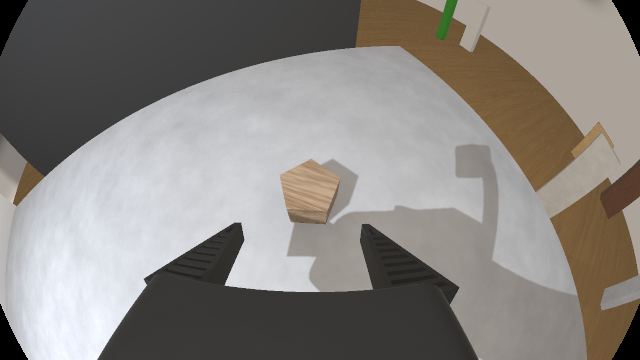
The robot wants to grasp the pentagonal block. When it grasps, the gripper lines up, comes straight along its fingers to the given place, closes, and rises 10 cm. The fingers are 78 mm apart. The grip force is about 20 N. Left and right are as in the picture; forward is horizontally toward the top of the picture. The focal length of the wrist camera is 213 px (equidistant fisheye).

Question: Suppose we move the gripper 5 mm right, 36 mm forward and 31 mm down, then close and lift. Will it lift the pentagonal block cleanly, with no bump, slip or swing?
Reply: Yes

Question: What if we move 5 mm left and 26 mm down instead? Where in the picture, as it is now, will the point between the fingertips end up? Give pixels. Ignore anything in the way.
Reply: [297, 243]

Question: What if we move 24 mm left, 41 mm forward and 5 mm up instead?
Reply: [269, 174]

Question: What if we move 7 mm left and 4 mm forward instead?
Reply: [289, 227]

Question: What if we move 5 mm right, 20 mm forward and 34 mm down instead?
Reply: [310, 222]

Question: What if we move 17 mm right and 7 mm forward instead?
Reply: [327, 224]

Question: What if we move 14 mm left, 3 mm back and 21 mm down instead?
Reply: [283, 245]
